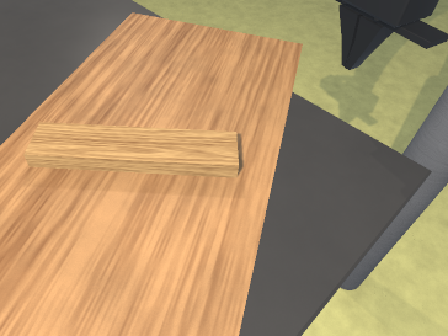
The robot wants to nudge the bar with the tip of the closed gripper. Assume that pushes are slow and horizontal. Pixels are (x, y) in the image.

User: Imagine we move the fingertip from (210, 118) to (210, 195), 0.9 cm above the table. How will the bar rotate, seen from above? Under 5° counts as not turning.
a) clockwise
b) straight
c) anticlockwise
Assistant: a
